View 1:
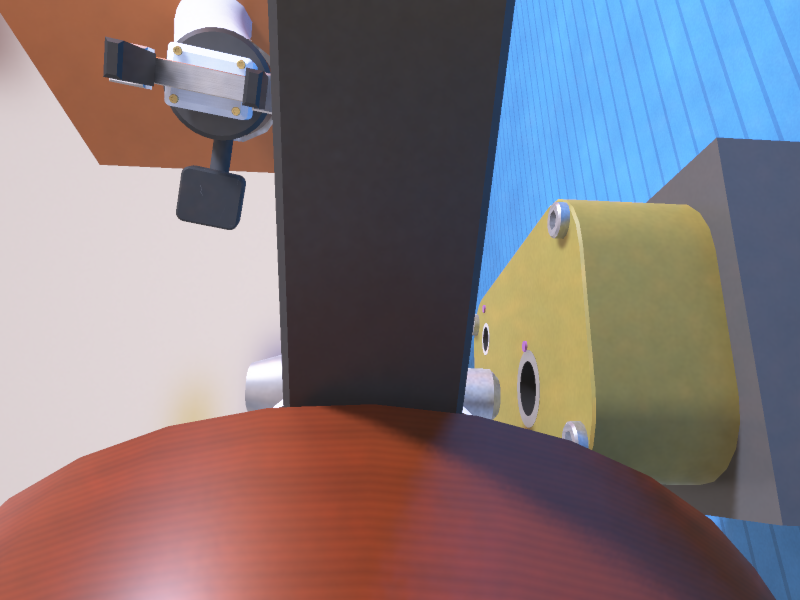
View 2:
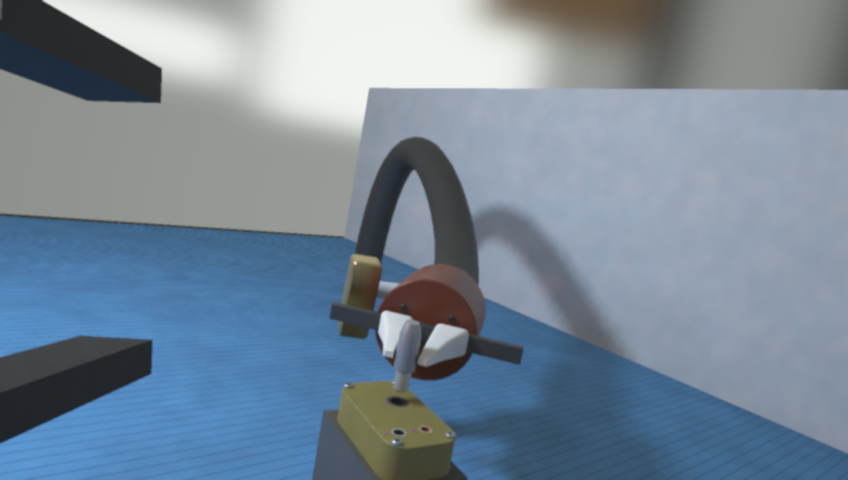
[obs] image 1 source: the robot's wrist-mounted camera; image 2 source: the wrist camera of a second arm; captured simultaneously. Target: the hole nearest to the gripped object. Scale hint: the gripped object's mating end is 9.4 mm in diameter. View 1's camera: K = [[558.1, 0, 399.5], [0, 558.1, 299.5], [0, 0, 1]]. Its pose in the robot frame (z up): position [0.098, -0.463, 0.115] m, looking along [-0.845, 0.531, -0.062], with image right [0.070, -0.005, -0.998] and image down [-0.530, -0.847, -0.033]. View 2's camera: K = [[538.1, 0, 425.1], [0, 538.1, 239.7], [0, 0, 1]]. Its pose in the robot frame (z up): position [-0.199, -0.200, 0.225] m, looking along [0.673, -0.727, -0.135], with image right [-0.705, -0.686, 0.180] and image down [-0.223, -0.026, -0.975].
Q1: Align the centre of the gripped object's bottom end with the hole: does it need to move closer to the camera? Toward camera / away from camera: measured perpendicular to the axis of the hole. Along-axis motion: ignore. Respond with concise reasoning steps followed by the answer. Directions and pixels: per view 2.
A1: View 2: tip at [400, 389], hole at [397, 401]
View 1: tip at [496, 396], hole at [527, 388]
Let g be the gap along the axis, d the offset away from view 2's camera, and s the offset to the right in view 2
s ≈ 0.5 mm
In view 2 it looks 6.8 mm out along the axis: 0.91 g + 0.42 d = 6.8
In view 1 it looks 5.4 mm out along the axis: 0.96 g - 0.26 d + 0.12 s = 5.4
Solving: g = 6.3 mm, d = 2.6 mm
Answer: yes

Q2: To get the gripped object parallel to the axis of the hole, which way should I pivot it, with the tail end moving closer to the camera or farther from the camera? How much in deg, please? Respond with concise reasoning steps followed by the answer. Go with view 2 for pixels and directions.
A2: Tip at [400, 389]
30 mm back along its center line: [409, 342]
If it were straight, that would be at [409, 342]
The difference has a component of 0.4 px closer to the camera
At about 0.55 px/mm, that's 0.4 / 0.55 = 0.7 mm
Its tail end leans asin(0.7 / 30) = 1° that way, so its tip points farther from the camera
Answer: farther, 1°

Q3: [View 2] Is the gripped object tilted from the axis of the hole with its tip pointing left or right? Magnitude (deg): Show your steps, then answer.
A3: Tip at [400, 389]
30 mm back along its center line: [409, 342]
If it were straight, that would be at [409, 342]
The difference has a component of 0.3 px left
At about 1.7 px/mm, that's 0.3 / 1.7 = 0.2 mm
Its tail end leans asin(0.2 / 30) = 0° that way
Answer: 0°

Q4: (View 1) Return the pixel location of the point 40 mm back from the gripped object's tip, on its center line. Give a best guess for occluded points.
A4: [265, 387]

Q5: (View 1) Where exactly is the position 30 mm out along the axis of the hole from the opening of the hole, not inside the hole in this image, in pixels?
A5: [360, 384]

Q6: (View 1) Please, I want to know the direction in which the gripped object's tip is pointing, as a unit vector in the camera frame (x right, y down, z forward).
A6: [1.00, 0.05, 0.04]

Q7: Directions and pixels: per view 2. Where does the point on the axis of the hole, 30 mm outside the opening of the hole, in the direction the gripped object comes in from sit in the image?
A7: [406, 353]

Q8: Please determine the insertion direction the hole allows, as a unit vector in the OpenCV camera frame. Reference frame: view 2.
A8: [-0.18, 0.97, 0.13]

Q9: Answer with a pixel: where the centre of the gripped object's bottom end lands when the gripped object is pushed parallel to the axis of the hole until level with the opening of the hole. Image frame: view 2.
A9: [398, 399]

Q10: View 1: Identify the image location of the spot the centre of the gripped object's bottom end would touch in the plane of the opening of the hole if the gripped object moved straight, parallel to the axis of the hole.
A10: [531, 397]

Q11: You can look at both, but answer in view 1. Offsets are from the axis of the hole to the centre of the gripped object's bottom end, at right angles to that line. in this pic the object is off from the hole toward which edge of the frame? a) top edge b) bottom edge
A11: b
